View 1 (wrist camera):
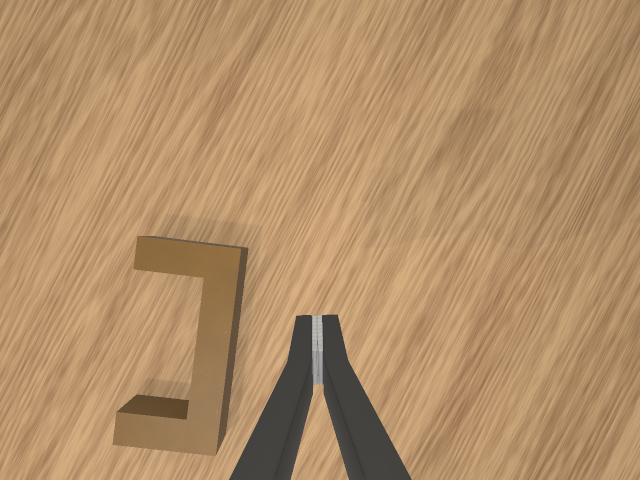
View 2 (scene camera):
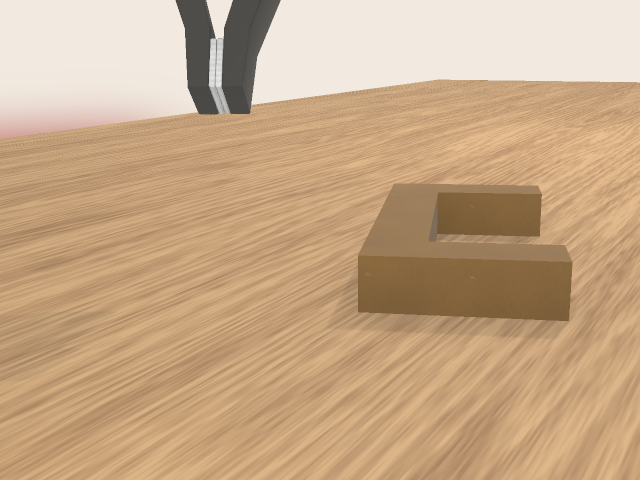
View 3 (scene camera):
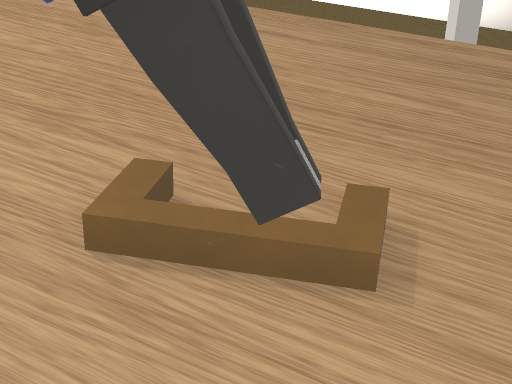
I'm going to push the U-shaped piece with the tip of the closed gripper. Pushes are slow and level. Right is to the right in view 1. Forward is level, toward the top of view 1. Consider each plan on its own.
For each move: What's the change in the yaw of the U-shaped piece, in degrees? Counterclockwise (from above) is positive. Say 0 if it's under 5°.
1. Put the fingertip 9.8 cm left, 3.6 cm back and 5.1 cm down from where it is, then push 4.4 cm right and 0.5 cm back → 15
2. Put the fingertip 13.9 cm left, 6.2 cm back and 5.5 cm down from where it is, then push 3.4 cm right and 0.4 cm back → 16
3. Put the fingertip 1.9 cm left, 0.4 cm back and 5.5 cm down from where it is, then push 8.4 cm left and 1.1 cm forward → 41
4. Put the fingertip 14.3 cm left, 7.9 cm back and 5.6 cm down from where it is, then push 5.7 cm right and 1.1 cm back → 26
